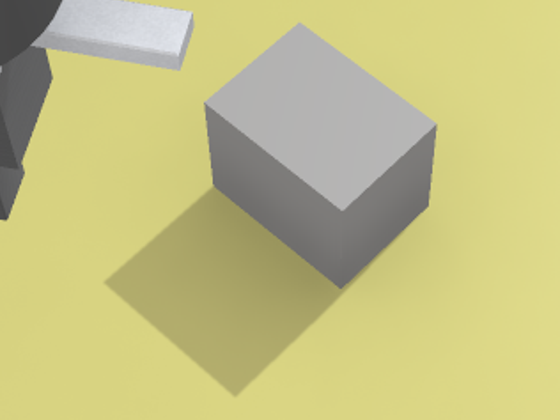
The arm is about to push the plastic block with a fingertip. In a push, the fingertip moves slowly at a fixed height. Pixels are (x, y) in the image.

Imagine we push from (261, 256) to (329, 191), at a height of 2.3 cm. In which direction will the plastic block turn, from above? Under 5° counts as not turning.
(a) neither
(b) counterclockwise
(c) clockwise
b
